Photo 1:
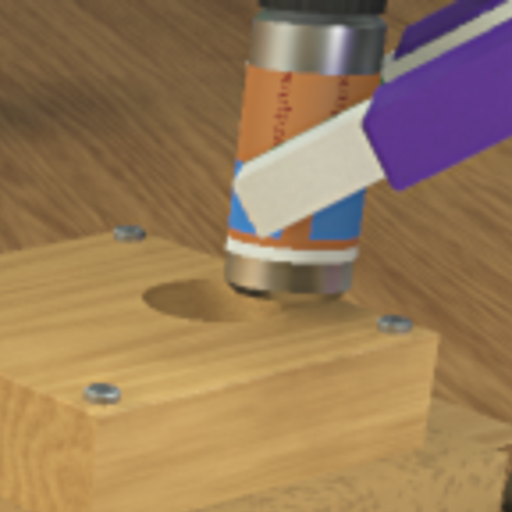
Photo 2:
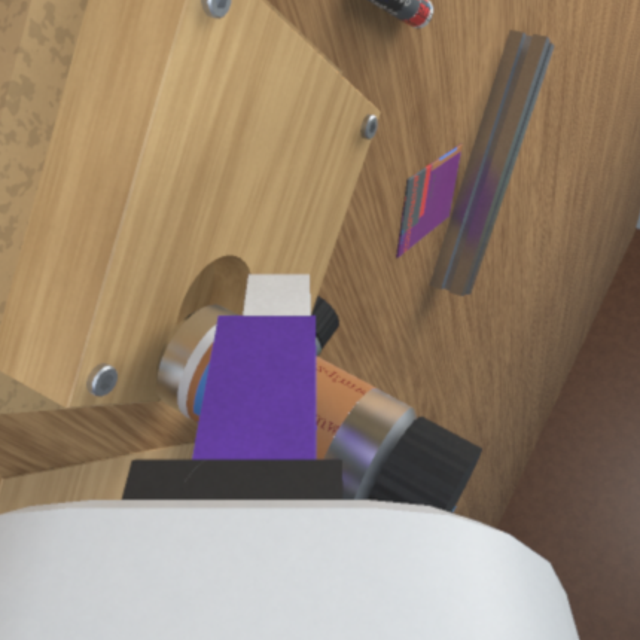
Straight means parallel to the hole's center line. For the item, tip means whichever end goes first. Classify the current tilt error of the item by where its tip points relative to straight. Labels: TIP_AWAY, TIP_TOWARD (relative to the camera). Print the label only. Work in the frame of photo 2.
TIP_TOWARD
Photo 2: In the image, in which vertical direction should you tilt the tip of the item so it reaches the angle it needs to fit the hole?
Down
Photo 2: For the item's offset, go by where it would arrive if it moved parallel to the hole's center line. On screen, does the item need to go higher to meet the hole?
Yes
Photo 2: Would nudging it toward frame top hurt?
No
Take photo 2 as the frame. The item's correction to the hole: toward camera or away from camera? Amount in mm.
Away from camera, 8 mm.
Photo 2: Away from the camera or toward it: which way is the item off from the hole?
toward
